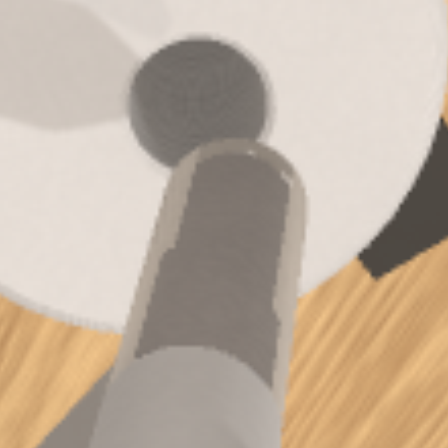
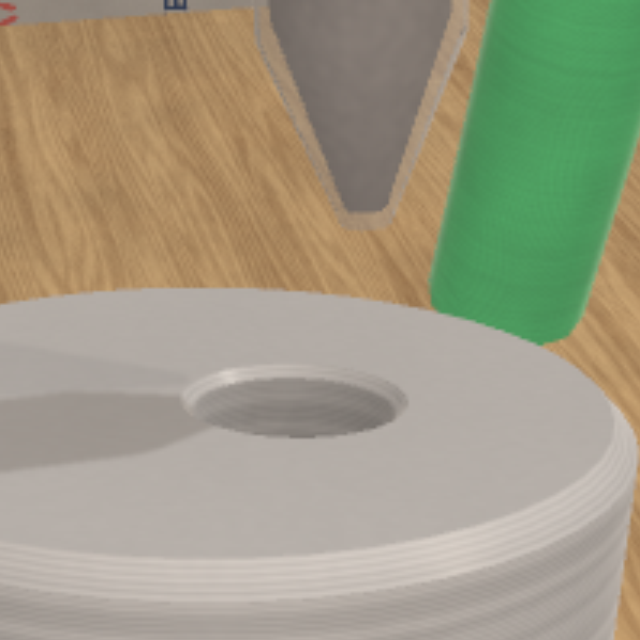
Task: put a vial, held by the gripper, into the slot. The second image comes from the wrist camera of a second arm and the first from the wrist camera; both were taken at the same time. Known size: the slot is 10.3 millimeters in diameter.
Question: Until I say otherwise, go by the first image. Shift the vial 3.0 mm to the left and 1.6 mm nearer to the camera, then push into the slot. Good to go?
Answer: No. Swing the vial's back end 6° to the right, pivoting on its tip. Then make that move, and push it straight in.
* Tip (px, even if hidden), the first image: [244, 165]
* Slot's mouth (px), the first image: [197, 109]
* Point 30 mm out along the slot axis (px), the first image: [205, 259]
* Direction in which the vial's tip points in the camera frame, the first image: [0.12, -0.46, 0.88]
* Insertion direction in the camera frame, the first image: [0.01, -0.46, 0.89]
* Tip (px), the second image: [366, 223]
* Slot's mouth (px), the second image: [294, 398]
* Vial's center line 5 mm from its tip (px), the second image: [363, 117]
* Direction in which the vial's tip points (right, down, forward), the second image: [0.08, 0.82, 0.56]
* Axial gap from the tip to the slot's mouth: 8.5 mm
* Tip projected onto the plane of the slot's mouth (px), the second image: [357, 393]
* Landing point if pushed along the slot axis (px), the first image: [240, 126]
